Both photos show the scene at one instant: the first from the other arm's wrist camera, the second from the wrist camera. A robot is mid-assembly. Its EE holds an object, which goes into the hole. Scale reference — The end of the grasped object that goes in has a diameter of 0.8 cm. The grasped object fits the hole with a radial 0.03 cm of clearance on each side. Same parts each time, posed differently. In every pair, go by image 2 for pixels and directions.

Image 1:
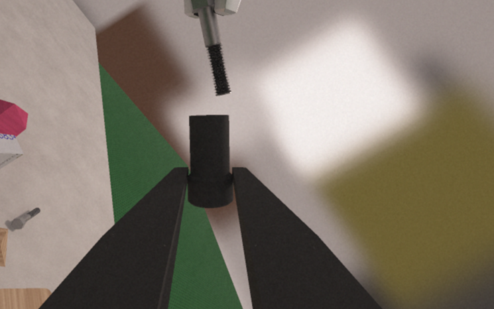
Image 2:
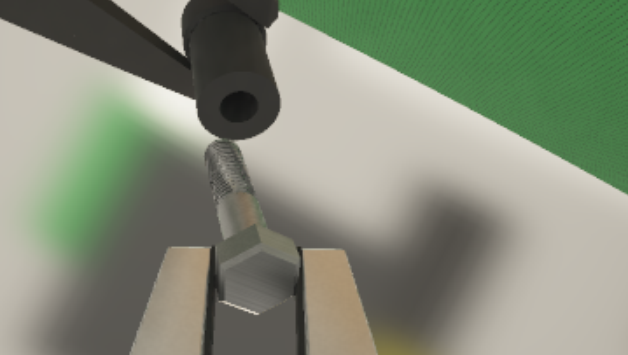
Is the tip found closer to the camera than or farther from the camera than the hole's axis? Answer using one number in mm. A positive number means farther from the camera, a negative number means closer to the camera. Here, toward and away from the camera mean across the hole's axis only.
4.3

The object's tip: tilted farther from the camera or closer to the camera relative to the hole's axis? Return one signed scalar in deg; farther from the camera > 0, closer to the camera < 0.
12

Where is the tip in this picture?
[222, 154]

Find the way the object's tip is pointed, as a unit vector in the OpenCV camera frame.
[-0.16, -0.35, 0.92]

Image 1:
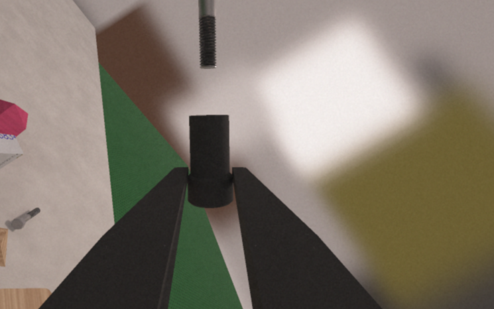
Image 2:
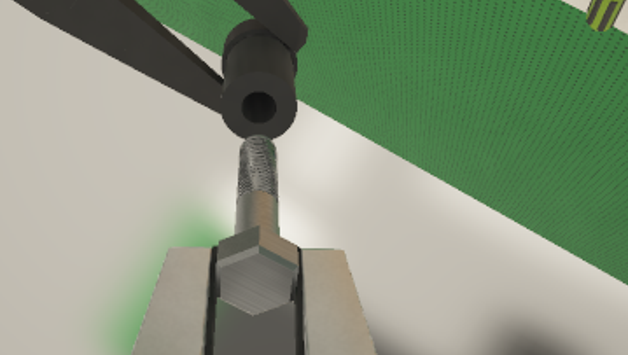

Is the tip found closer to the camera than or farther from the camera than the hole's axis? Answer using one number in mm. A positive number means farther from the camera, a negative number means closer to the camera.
0.0

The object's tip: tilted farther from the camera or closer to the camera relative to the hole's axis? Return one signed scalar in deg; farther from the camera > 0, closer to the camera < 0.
0

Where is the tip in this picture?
[258, 150]

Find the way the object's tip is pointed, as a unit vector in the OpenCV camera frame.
[0.02, -0.37, 0.93]

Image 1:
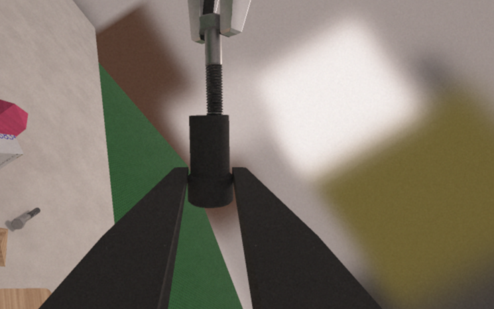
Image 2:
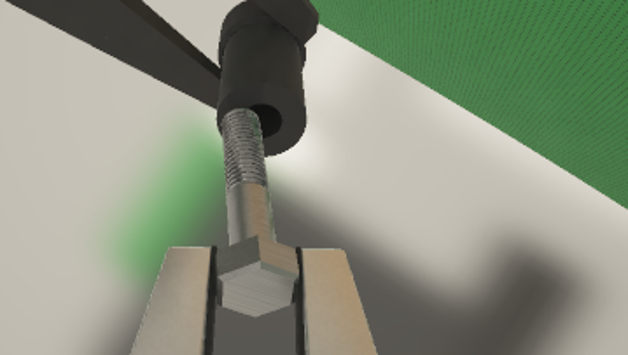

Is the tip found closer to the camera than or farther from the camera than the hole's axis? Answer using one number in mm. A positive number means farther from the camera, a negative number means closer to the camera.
0.1

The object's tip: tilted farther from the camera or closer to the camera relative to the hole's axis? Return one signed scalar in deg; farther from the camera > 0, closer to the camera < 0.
-4

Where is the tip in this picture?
[240, 122]

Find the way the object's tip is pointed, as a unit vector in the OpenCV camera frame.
[-0.07, -0.55, 0.83]

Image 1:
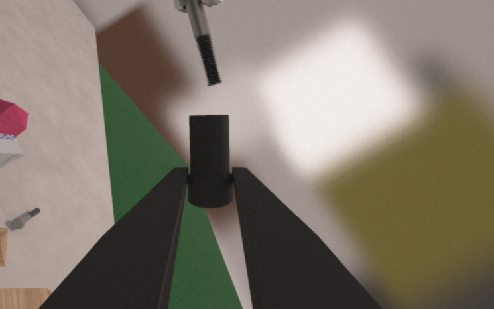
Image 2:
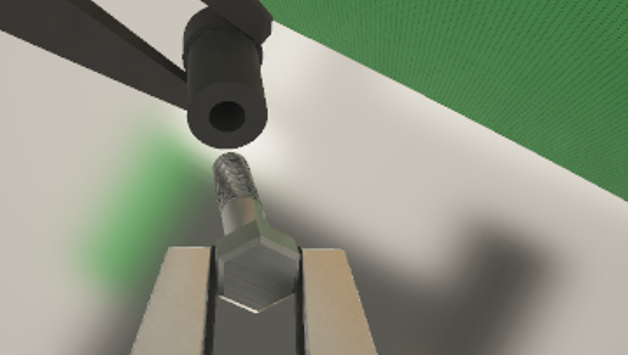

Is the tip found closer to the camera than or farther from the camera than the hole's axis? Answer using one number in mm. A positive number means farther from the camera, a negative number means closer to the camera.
3.8

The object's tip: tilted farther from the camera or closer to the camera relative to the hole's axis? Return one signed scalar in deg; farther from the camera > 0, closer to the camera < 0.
15

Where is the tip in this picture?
[230, 168]

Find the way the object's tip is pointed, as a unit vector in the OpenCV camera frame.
[-0.12, -0.25, 0.96]

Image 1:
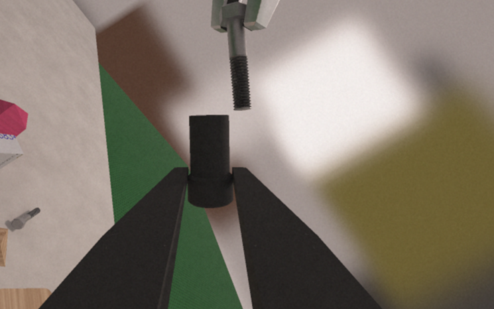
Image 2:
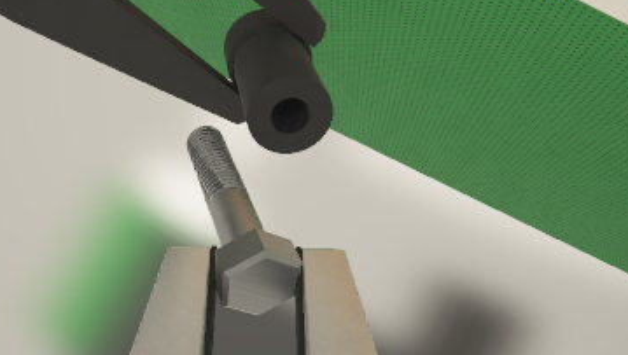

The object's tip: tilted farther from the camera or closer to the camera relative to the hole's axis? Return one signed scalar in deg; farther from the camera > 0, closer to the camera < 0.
-4

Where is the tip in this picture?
[204, 141]

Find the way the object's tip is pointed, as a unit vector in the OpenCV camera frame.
[-0.26, -0.43, 0.86]

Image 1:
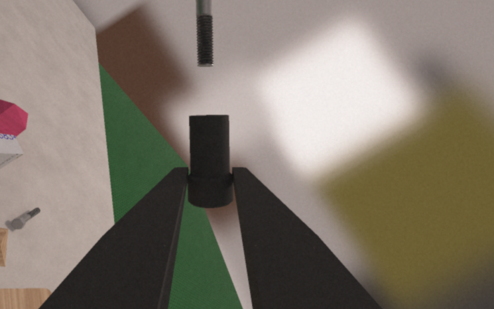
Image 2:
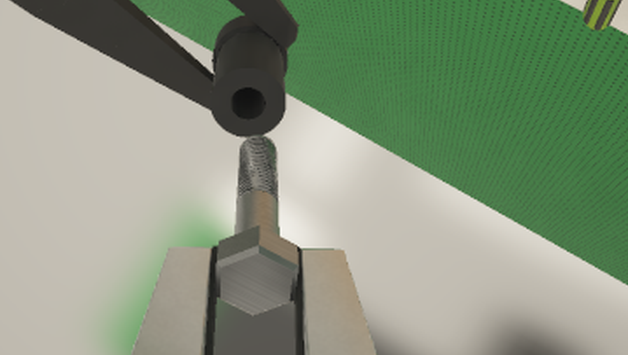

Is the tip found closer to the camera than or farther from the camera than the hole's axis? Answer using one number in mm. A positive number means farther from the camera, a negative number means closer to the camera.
0.5

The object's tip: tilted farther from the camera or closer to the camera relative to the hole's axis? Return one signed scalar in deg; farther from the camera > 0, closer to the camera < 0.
0

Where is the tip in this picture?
[258, 150]

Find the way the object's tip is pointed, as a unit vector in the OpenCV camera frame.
[0.02, -0.37, 0.93]
